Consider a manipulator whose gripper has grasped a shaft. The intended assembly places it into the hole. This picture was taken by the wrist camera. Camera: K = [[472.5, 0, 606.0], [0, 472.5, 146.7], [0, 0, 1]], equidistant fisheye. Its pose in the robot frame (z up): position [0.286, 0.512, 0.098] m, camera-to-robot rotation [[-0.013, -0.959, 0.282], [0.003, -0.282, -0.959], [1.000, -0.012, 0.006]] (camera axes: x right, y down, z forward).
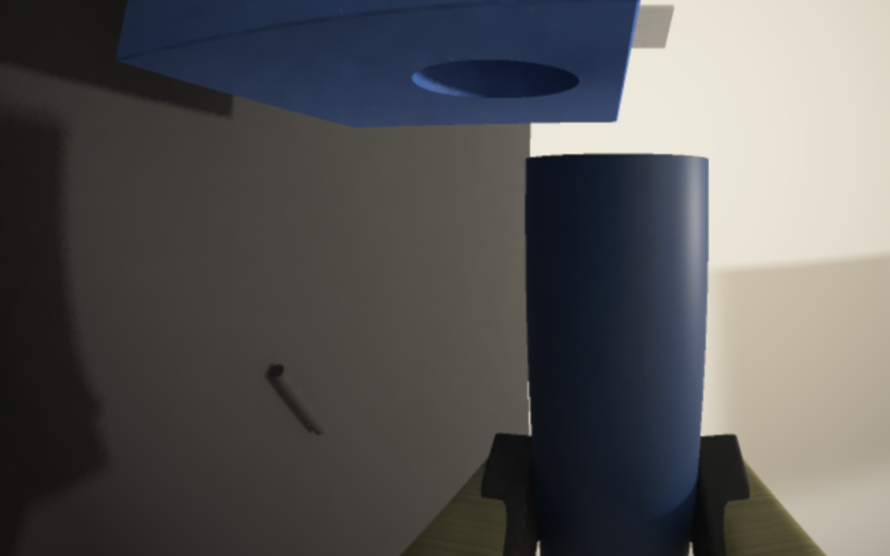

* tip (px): [616, 160]
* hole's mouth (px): [495, 82]
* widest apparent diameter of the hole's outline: 167 px
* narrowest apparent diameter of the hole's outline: 38 px
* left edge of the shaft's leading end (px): [525, 159]
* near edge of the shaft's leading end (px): [632, 153]
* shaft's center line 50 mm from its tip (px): [615, 510]
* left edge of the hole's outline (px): [415, 83]
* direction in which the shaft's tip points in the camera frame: [0.00, -1.00, 0.09]
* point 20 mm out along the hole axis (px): [494, 227]
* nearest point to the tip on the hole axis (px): [494, 163]
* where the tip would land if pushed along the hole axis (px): [615, 69]
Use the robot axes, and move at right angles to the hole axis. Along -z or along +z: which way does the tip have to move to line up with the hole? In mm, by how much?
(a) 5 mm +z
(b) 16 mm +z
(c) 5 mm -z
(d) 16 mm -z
d
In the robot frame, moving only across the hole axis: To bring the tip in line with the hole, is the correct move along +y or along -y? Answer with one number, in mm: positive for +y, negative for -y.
-5
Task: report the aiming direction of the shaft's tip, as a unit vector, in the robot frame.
[0.98, 0.20, 0.01]
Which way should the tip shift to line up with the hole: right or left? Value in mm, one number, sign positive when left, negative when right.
16
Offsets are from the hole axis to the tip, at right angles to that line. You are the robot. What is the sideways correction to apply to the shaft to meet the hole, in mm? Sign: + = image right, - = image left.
-16 mm
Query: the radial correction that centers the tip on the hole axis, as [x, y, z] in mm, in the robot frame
[1.1, -5.4, -16.5]
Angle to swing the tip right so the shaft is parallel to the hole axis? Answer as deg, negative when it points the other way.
-1
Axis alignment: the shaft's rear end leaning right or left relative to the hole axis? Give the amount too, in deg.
left, 1°
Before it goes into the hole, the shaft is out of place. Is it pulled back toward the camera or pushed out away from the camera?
Pulled back
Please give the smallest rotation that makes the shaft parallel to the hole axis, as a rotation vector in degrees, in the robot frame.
[0, 1, 0]
